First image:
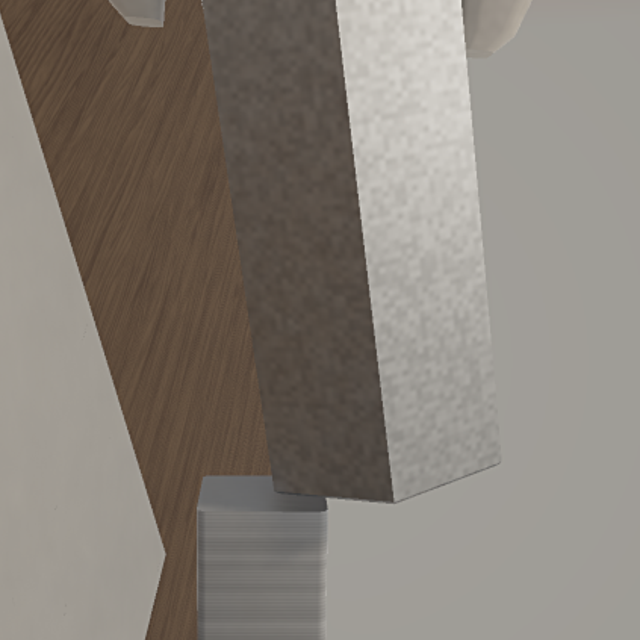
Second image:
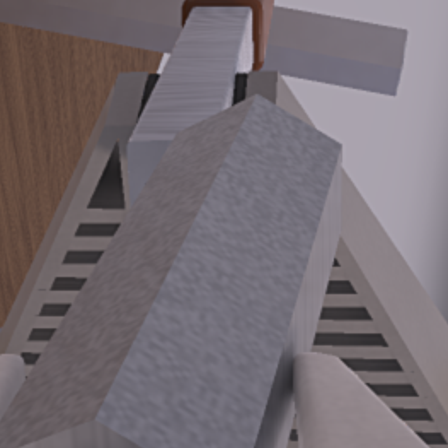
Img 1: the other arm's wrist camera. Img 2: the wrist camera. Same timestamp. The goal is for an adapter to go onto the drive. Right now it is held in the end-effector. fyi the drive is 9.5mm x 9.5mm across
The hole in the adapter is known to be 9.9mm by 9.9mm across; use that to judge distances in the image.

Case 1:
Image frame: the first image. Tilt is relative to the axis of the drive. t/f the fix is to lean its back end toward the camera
false

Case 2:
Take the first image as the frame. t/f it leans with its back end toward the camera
true

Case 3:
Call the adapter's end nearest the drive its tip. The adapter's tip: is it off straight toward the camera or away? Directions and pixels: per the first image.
Away, by 6.1°.

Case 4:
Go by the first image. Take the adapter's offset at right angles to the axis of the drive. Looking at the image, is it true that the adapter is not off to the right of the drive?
No

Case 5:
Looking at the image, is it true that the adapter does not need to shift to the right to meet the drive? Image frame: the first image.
Yes

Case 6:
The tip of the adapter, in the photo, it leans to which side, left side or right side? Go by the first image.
right

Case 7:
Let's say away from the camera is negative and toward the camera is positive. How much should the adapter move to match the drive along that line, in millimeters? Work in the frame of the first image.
+2 mm

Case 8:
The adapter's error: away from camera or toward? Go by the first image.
Away from the camera.

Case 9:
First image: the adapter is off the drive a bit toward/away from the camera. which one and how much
away, 2 mm
